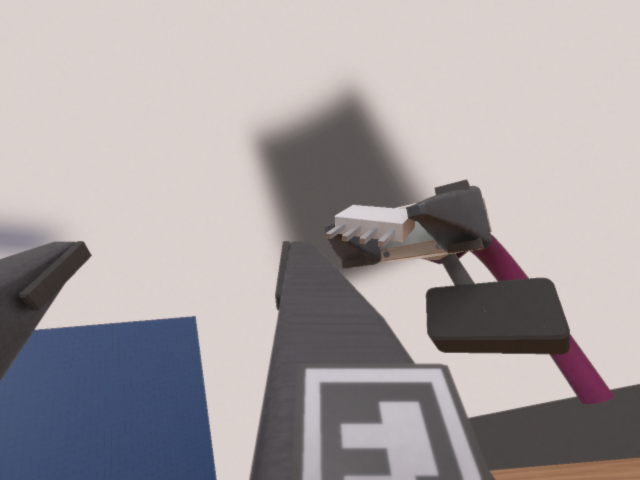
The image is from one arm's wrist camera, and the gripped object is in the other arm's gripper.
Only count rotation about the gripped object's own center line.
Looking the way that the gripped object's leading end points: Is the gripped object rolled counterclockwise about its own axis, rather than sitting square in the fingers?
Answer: Yes
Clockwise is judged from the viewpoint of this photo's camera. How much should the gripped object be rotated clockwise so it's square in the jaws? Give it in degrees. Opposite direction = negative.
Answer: -17
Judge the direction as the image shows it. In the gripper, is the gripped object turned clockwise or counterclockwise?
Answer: Clockwise
